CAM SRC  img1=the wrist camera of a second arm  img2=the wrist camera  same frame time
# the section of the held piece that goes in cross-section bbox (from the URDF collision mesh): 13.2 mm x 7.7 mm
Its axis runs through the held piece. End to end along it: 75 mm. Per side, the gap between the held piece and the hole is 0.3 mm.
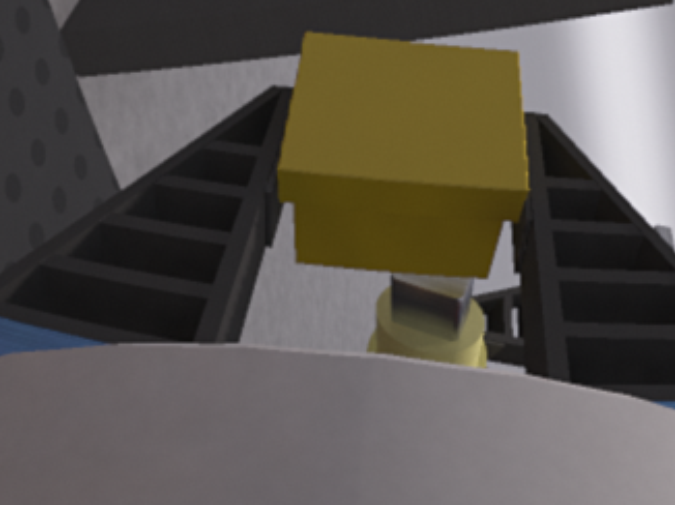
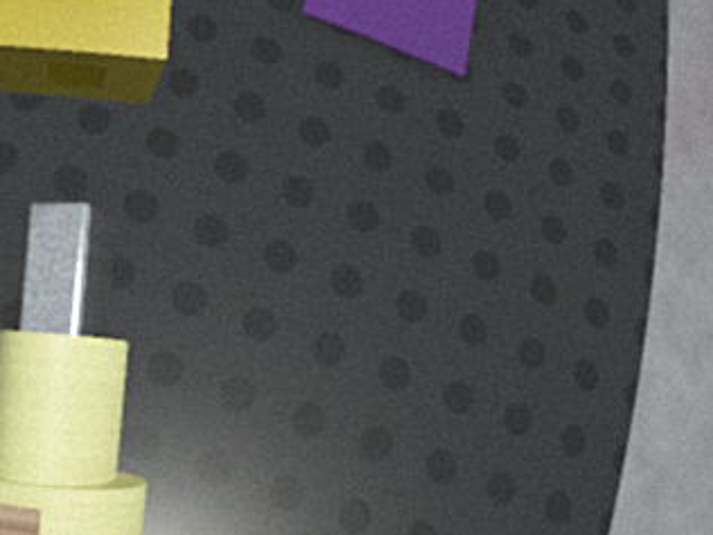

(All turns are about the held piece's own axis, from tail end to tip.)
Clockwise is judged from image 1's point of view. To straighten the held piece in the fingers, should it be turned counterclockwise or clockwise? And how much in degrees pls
18 degrees counterclockwise
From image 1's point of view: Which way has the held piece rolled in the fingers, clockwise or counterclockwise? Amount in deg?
18 degrees clockwise
